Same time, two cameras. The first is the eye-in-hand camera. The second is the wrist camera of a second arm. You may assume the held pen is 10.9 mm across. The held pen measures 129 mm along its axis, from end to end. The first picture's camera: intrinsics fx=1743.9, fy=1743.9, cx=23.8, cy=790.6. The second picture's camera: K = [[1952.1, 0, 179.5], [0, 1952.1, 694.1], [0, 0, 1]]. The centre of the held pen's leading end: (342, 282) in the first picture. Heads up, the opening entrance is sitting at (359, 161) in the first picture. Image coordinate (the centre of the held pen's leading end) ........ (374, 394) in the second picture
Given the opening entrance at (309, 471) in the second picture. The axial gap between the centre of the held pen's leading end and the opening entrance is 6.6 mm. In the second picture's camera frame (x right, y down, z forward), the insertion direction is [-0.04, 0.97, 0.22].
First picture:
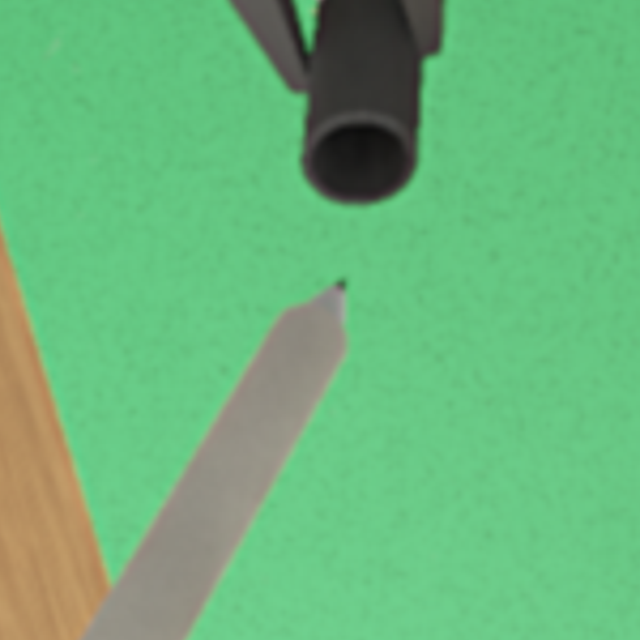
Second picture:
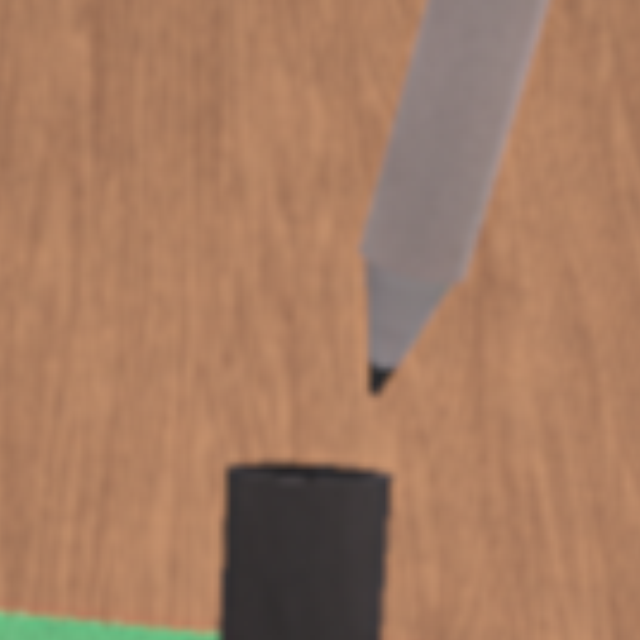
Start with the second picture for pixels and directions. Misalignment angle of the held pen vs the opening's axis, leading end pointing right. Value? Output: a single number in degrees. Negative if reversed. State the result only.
-11.7

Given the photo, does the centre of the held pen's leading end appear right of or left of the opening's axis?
Right

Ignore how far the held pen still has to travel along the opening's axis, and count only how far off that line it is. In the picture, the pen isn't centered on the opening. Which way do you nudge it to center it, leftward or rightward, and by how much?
Leftward, 5.9 mm

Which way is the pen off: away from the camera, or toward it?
away

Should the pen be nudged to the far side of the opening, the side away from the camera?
No

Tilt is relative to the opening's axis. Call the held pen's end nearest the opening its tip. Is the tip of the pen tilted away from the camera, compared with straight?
Yes

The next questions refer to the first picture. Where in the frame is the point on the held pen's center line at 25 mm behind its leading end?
(283, 384)

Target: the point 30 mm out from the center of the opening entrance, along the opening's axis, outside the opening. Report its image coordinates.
(346, 322)

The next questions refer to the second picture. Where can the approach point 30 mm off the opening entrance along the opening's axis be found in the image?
(327, 148)

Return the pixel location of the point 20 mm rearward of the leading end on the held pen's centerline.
(428, 204)

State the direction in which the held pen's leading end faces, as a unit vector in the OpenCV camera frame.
[-0.22, 0.86, 0.47]

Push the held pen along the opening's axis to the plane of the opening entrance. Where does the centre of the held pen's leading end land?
(369, 459)

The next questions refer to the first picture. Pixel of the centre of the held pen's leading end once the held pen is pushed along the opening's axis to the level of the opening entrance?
(345, 249)
